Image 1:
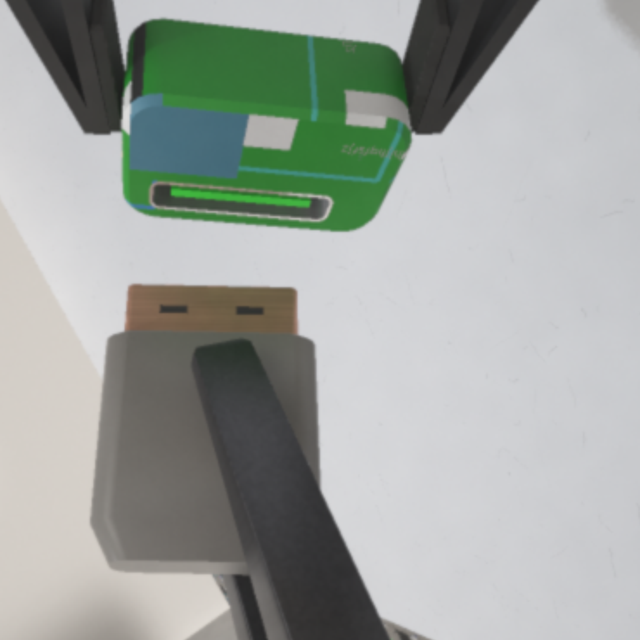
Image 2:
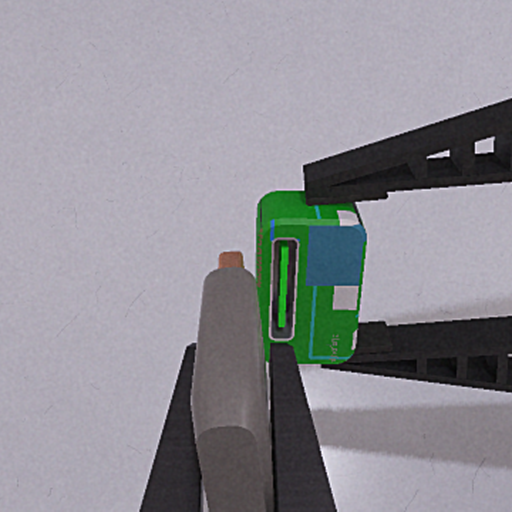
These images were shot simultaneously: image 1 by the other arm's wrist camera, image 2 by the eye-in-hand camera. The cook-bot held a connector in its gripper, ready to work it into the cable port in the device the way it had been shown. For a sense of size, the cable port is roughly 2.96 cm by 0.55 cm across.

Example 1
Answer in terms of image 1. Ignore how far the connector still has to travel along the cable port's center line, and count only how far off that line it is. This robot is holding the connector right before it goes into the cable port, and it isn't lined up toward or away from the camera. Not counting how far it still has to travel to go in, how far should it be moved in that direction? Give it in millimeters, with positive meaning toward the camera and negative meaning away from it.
+10.5 mm
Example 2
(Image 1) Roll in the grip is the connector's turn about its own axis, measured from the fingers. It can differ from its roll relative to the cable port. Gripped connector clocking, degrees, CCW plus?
+7°
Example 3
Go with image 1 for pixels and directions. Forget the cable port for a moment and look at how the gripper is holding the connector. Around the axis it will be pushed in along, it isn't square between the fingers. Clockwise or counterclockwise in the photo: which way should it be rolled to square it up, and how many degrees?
clockwise, 7 degrees
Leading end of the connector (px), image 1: (212, 293)
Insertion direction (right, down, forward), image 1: [-0.01, -0.93, 0.38]
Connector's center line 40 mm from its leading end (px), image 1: (206, 514)
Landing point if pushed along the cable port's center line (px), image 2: (238, 278)
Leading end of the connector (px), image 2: (237, 306)
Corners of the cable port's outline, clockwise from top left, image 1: (153, 183), (331, 198), (323, 219), (152, 205)
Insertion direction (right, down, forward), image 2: [-0.01, -0.41, 0.91]
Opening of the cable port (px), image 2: (283, 291)
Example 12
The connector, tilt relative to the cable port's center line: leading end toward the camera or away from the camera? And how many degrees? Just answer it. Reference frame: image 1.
Away, 1°
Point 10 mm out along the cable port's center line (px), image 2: (285, 316)
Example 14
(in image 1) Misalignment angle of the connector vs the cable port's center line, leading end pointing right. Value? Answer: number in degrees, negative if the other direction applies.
1
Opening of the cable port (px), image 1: (241, 202)
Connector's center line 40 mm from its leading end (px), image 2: (235, 452)
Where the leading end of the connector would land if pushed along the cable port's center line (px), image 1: (212, 241)
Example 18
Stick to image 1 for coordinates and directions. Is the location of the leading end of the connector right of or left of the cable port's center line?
Left
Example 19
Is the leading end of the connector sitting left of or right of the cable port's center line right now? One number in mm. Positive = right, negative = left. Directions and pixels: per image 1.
-5.0
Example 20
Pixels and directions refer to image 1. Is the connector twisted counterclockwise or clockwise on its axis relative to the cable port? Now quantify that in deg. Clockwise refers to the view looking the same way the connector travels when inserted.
Counterclockwise, 7°
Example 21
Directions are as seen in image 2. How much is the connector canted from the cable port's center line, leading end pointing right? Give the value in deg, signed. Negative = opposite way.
-1
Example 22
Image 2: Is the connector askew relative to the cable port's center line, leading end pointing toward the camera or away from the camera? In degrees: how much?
Away, 1°
